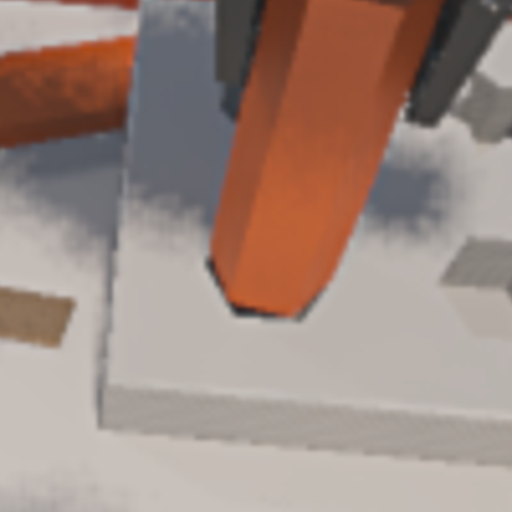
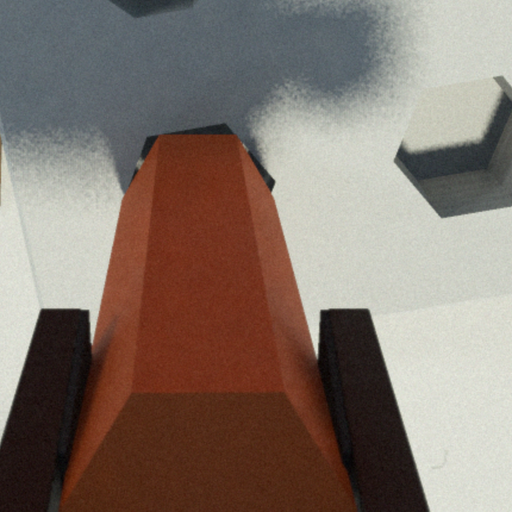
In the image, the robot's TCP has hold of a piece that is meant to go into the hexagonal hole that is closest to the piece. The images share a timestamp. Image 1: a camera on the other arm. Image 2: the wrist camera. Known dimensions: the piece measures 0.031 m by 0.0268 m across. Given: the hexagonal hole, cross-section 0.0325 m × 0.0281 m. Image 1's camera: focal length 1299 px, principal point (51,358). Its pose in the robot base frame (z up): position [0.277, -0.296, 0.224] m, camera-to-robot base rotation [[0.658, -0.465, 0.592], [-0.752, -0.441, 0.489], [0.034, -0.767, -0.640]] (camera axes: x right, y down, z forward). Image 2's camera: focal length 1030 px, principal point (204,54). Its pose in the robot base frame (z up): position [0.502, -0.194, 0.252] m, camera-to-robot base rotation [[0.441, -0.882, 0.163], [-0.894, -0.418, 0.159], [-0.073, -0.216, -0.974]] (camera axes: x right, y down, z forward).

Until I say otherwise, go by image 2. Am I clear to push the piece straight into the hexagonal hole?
No. Roll the piece 10 degrees counterclockwise, as seen from its back end. Then guide it straight in.

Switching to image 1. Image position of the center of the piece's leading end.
(271,263)

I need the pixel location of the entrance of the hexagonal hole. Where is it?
(269,268)

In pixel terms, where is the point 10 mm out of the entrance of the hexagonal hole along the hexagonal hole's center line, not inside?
(275,247)

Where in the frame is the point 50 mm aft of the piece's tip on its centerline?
(310,137)

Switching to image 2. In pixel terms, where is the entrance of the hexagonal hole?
(198,194)

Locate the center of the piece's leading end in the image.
(198,198)

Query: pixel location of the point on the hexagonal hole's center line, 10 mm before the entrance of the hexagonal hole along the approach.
(198,211)

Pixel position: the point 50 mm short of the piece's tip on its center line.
(201,297)

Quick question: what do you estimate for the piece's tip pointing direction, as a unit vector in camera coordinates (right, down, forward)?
[-0.02, -0.17, 0.99]

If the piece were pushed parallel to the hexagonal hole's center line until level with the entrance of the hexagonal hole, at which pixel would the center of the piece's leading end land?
(198,194)

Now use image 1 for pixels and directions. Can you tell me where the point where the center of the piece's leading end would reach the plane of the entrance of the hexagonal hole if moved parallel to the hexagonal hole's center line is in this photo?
(269,268)
